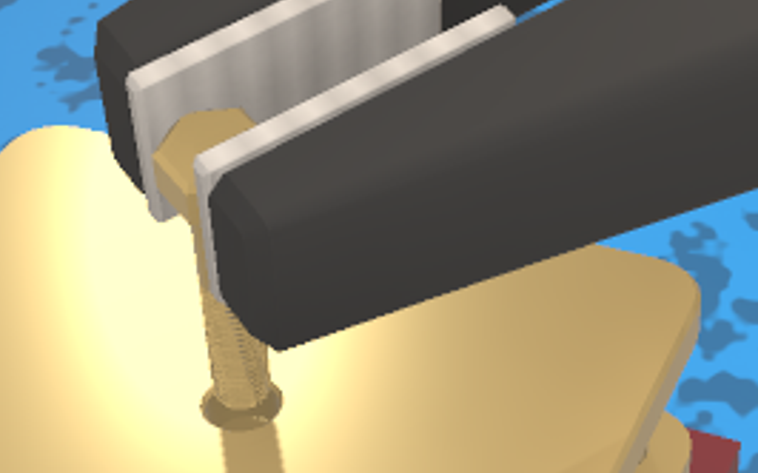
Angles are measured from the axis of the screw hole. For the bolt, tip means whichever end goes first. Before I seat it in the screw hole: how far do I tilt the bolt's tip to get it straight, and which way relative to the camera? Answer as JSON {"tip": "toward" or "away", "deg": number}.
{"tip": "toward", "deg": 14}
